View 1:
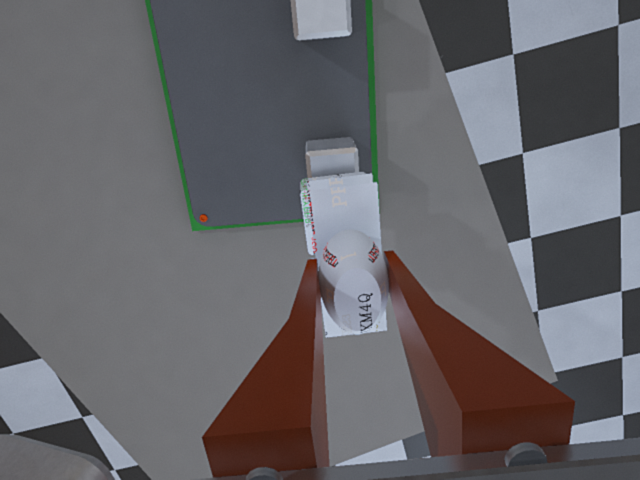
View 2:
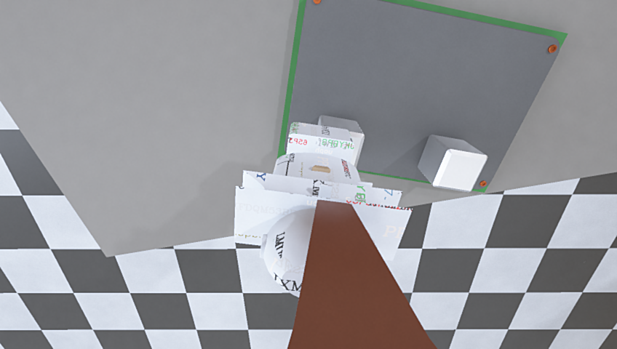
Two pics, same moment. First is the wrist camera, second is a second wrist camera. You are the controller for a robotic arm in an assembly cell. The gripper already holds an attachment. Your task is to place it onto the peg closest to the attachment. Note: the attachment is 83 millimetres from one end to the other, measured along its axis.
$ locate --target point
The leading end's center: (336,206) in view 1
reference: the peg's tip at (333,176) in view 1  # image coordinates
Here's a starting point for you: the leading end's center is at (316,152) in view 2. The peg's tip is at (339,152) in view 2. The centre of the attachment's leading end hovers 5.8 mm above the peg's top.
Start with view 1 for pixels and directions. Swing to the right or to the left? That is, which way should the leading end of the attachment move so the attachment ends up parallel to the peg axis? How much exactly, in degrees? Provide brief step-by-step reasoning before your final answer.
Leading end at (336,206)
50 mm back along its center line: (346,252)
If it were straight, that would be at (344,252)
The difference has a component of 2.8 px to the right
At about 2.88 px/mm, that's 2.8 / 2.88 = 1.0 mm
Its rear end leans asin(1.0 / 50) = 1° that way, so its leading end points to the left
So: right, 1°
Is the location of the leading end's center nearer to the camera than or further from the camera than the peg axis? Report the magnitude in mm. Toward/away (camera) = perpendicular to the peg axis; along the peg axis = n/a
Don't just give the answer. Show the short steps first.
View 1: leading end at (336,206), peg at (333,176)
View 2: leading end at (316,152), peg at (339,152)
Let g be the gap along the axis, d the offset away from view 1's camera, and s the offset to the right in view 1
s ≈ -1.1 mm
In view 1 it looks 13.4 mm out along the axis: 0.27 g + 0.96 d + 0.01 s = 13.4
In view 2 it looks -2.8 mm out along the axis: 0.38 g - 0.33 d + 0.86 s = -2.8
Solving: g = 5.8 mm, d = 12.3 mm
So: further, 12.3 mm
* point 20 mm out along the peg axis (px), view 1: (335,189)
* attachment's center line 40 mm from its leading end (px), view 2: (318,193)
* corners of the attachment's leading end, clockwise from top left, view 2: (291,121), (350,129), (338,181), (284,174)
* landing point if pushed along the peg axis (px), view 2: (316,148)
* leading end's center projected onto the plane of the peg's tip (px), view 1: (335,202)
